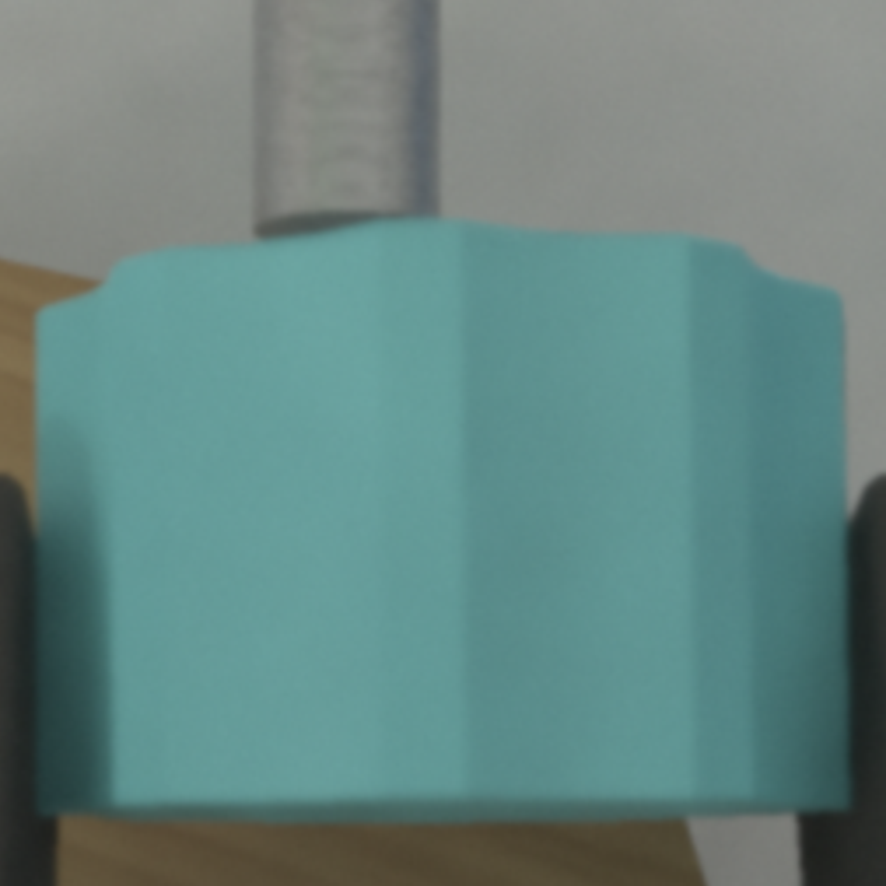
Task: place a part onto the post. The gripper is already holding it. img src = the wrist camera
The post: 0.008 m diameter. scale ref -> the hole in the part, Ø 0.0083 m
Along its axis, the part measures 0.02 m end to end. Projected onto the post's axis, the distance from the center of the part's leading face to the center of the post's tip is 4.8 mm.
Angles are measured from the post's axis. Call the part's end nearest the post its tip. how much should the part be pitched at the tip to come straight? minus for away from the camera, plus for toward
+2°
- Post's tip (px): (347, 231)
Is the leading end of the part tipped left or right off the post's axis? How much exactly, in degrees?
0°
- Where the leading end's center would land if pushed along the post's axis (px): (437, 199)
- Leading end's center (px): (437, 320)
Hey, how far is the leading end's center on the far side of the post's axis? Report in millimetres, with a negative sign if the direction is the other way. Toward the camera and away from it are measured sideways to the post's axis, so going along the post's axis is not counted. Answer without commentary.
-5.7
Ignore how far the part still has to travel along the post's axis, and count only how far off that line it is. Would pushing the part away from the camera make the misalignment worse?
No
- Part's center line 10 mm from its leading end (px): (439, 569)
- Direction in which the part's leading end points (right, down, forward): [-0.01, -1.00, 0.06]
